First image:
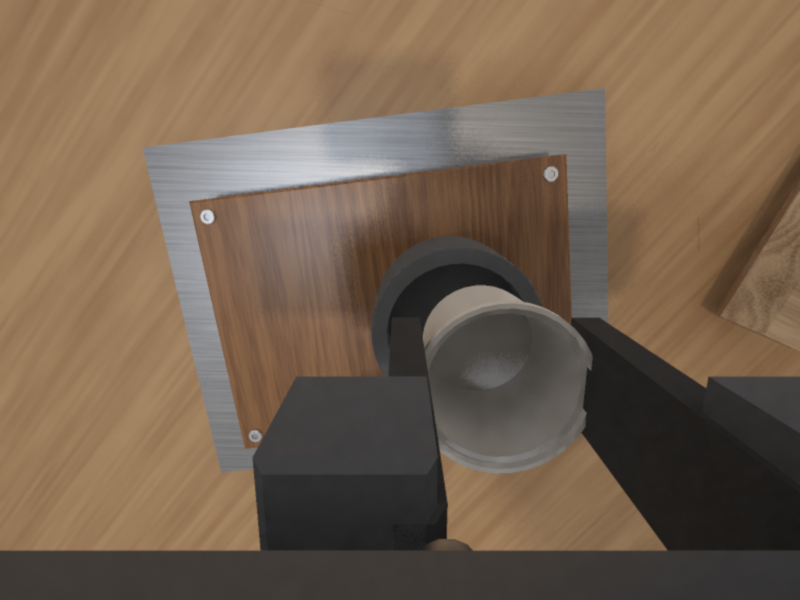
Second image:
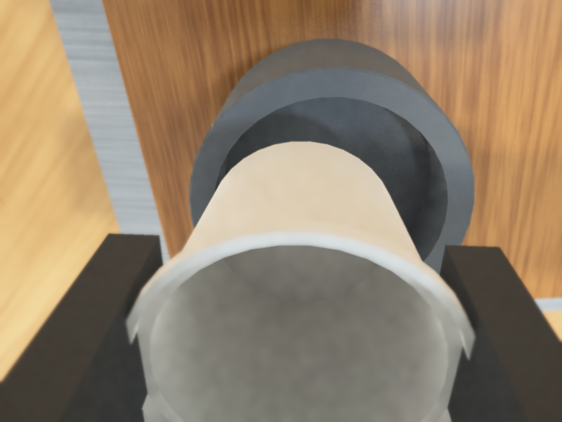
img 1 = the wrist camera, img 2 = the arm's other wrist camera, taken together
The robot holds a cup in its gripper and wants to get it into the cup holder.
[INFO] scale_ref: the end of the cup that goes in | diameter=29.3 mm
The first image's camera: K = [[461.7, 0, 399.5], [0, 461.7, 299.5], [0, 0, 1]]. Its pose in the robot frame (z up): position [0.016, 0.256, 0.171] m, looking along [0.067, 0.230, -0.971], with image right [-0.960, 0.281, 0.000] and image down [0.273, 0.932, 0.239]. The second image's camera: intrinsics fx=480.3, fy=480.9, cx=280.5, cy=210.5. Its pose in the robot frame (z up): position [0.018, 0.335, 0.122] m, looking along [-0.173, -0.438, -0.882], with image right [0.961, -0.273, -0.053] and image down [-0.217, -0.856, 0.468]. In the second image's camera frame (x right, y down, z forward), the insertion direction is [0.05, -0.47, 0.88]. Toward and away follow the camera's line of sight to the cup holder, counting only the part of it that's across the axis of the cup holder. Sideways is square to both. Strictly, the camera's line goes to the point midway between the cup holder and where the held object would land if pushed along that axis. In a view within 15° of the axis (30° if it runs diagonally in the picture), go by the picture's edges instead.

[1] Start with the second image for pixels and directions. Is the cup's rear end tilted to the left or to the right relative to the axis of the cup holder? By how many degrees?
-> 0°
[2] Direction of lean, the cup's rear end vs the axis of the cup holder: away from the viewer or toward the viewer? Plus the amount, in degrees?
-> 0°
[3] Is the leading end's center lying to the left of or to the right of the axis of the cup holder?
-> left
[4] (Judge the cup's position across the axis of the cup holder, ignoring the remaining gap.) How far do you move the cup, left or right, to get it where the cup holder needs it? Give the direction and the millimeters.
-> 4.6 mm right
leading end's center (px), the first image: (478, 340)
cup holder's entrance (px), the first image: (458, 334)
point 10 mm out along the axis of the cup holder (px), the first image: (463, 346)
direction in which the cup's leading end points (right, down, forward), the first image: [0.00, -0.24, 0.97]
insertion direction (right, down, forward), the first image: [0.00, -0.24, 0.97]
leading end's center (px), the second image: (301, 229)
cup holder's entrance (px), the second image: (329, 212)
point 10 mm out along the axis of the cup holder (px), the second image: (331, 243)
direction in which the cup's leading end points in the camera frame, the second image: [0.05, -0.47, 0.88]
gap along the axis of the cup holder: 5.8 mm
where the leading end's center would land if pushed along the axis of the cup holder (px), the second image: (301, 212)
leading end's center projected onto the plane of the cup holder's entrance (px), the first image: (475, 333)
